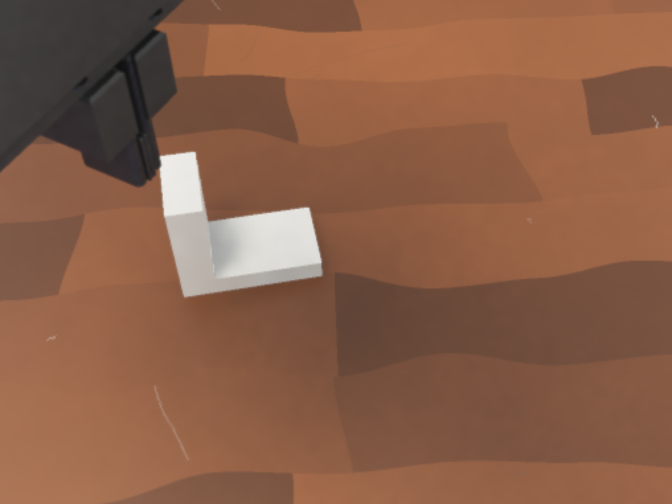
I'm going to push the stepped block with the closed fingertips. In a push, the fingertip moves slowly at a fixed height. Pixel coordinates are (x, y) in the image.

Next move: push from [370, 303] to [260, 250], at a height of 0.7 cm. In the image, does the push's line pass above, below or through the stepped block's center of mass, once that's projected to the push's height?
Above it

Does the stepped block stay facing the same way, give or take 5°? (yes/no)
no
